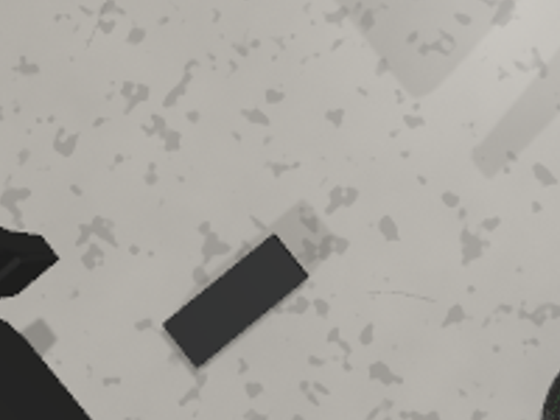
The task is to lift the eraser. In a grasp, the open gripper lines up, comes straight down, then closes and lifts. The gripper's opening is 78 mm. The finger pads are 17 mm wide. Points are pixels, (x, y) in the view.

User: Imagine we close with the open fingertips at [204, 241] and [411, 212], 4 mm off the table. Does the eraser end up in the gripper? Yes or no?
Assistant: No
